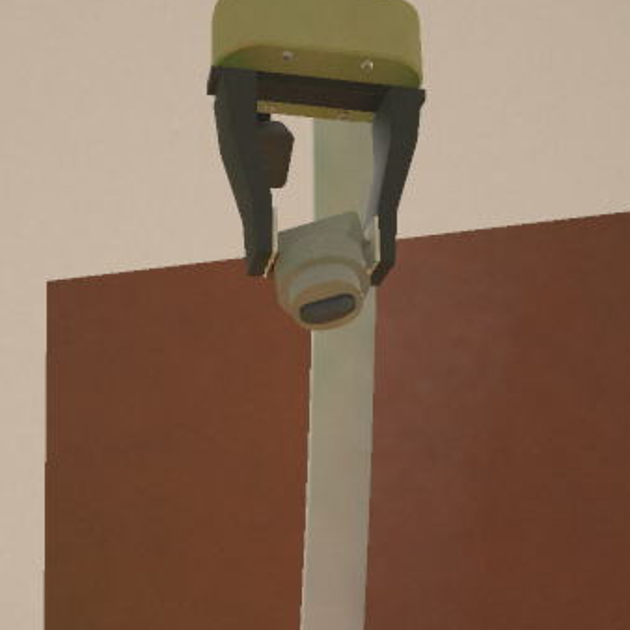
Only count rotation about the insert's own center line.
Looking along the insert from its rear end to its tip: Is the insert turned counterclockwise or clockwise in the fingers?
clockwise
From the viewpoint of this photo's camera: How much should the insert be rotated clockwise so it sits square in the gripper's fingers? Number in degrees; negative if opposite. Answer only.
26.6
